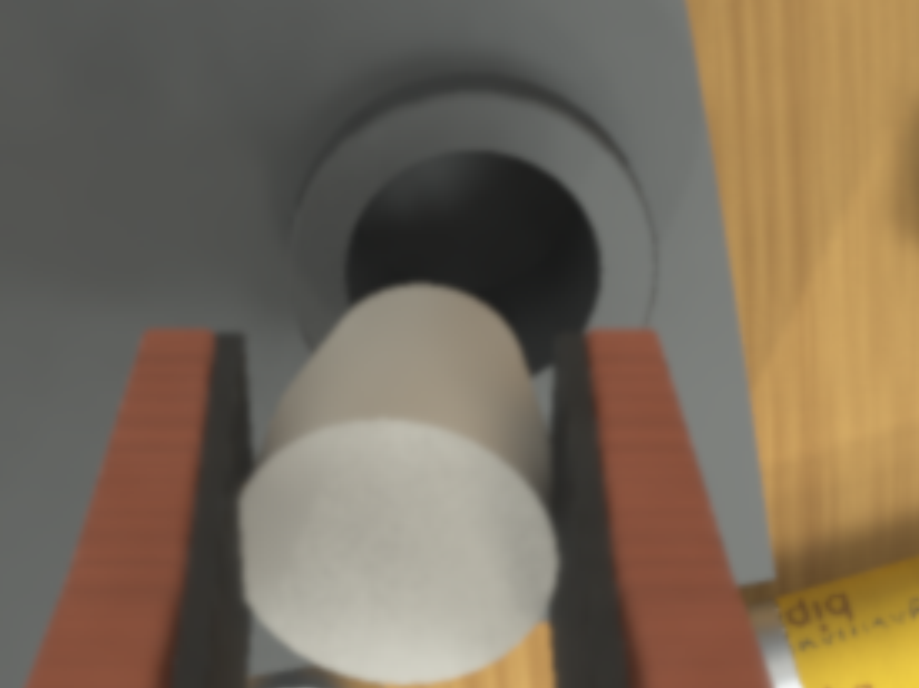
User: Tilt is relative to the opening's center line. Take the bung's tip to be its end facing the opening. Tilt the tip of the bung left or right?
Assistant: Left

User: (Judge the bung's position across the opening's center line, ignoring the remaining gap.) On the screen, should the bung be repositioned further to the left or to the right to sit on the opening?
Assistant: It should be repositioned further to the right.

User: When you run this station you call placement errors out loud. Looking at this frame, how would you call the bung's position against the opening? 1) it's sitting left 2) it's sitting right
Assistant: 1

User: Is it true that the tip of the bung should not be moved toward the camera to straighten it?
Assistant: Yes

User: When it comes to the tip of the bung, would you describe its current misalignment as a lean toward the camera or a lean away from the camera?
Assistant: Toward

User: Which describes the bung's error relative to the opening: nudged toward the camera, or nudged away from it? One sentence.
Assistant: It's nudged away from the camera.

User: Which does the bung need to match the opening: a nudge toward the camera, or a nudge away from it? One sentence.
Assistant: It needs a nudge toward the camera.

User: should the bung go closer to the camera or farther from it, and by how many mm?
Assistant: closer to the camera, 4.8 mm
